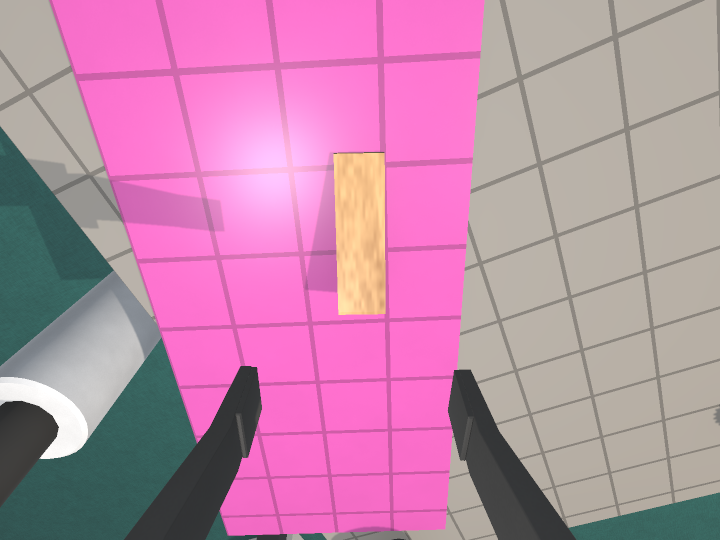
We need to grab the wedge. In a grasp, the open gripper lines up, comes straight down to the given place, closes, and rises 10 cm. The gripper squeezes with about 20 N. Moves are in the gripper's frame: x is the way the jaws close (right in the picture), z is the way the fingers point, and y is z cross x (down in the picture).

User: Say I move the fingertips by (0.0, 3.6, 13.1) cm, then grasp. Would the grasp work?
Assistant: Yes
